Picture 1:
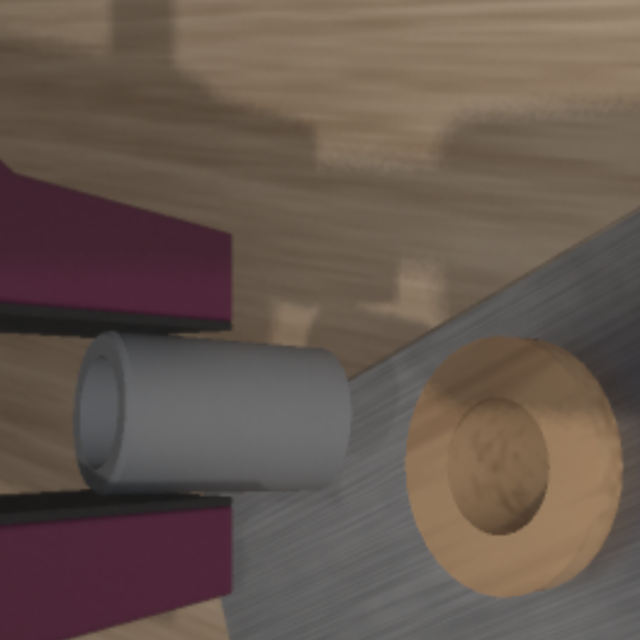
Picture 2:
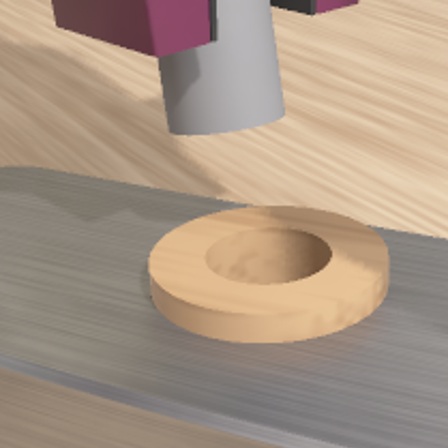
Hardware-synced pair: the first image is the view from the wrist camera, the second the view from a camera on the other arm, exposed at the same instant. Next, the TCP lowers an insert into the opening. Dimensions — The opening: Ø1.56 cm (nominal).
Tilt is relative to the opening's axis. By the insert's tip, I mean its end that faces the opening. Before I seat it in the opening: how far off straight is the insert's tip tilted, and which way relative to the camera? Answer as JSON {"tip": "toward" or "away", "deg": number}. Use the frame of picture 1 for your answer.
{"tip": "toward", "deg": 11.3}
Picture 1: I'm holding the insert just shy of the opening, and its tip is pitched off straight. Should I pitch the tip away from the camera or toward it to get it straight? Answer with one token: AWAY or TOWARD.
AWAY
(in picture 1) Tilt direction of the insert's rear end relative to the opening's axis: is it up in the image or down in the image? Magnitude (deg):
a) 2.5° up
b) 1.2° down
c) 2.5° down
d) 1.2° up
a
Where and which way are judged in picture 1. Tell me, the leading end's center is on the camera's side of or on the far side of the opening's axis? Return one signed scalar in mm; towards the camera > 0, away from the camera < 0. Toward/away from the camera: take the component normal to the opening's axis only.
-13
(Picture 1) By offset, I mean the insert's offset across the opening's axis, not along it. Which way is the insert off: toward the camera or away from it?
Away from the camera, 13 mm.
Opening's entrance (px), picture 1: [496, 466]
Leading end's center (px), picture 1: [316, 419]
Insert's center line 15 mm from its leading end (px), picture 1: [154, 414]
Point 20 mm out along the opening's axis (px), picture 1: [336, 476]
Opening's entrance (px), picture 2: [268, 254]
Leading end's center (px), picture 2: [226, 122]
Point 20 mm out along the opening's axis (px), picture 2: [262, 100]
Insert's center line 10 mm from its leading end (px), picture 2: [215, 45]
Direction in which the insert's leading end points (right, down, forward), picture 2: [0.13, 0.97, 0.21]
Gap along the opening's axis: 13 mm
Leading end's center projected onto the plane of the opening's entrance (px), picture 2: [231, 211]
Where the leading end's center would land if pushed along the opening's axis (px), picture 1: [414, 418]
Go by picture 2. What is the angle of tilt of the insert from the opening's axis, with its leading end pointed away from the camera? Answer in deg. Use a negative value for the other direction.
-10.1
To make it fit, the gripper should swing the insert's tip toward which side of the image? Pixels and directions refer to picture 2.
Left
